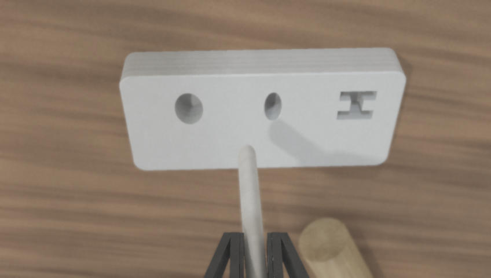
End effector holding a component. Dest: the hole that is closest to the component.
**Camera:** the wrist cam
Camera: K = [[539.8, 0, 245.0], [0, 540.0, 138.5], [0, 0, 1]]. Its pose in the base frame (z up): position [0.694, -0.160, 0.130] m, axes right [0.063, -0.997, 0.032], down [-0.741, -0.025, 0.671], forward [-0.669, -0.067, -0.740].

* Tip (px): [246, 157]
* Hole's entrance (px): [273, 107]
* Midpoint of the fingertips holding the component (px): [255, 240]
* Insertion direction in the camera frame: [-0.03, -0.67, 0.74]
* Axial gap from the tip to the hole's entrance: 18.7 mm
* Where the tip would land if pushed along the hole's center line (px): [244, 111]
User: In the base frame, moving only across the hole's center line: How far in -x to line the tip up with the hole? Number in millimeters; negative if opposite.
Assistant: -1.7
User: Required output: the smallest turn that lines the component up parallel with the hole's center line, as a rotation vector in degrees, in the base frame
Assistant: [-2, 5, 0]
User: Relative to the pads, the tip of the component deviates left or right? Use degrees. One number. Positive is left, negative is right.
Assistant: 3.4
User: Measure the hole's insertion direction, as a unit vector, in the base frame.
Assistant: [0.00, 0.00, -1.00]
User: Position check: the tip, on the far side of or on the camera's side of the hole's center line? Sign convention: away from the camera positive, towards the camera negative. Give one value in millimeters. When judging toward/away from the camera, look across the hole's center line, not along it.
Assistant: 0.5
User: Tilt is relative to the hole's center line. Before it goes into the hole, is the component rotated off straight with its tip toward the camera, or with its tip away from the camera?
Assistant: It's rotated with its tip toward the camera.
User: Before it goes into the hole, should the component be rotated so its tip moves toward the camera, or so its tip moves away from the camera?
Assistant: It should be rotated so its tip moves away from the camera.
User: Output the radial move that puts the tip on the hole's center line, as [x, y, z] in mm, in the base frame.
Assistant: [1.7, -7.9, 0.0]
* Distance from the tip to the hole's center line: 8.0 mm
